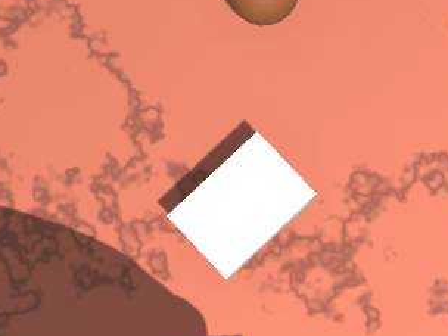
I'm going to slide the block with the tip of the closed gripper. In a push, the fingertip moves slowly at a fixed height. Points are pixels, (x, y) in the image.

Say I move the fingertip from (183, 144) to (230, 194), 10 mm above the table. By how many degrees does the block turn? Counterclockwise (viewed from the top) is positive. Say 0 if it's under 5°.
0
